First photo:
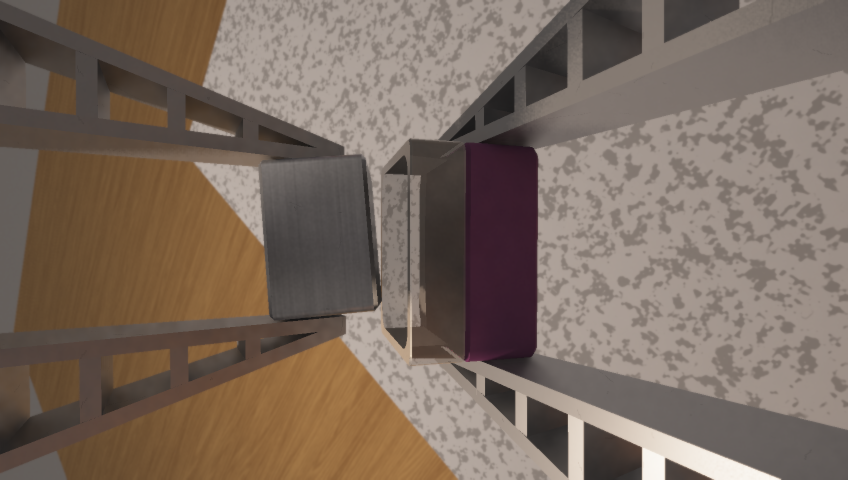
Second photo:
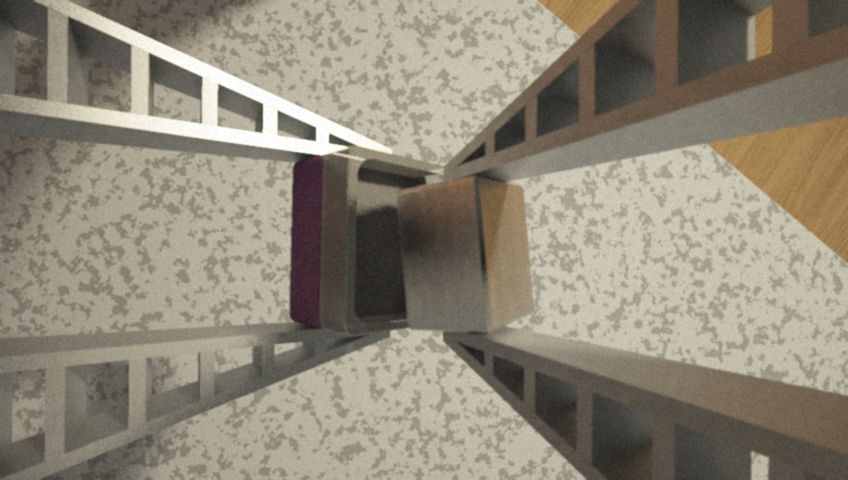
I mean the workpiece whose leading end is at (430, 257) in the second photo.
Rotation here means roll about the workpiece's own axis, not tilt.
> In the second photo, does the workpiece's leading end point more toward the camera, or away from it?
away
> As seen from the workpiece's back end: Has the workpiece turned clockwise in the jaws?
no
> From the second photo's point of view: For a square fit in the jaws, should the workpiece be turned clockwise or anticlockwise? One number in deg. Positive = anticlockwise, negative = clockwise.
-3
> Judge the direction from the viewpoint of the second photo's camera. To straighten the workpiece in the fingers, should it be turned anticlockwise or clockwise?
clockwise
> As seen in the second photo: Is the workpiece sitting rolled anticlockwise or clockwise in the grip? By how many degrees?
3° anticlockwise
